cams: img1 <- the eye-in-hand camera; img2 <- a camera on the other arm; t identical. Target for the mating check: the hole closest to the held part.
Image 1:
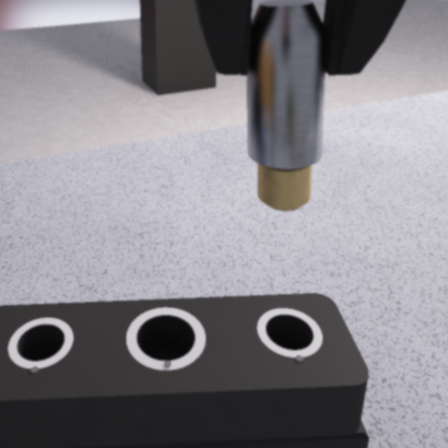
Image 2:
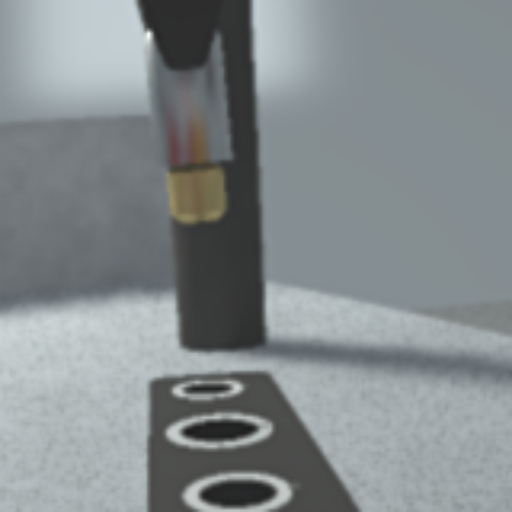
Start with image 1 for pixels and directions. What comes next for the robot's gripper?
Swing the held part's back end 3° right, pivoting on its tip. Move the held part 4.4 mm right and 1.5 mm away from the camera. Then slide it straight in.
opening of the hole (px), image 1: (289, 331)
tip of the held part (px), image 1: (283, 202)
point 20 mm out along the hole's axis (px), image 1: (294, 275)
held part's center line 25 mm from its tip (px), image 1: (284, 111)
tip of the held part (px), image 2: (199, 219)
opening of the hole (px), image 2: (207, 388)
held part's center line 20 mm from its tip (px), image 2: (191, 138)
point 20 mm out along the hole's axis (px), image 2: (203, 312)
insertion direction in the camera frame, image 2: [0.05, 0.96, 0.28]
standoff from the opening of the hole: 43.9 mm
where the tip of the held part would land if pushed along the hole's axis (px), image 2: (209, 393)
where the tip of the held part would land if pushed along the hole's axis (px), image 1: (273, 332)

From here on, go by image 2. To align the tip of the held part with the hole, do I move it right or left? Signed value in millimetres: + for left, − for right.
0.3
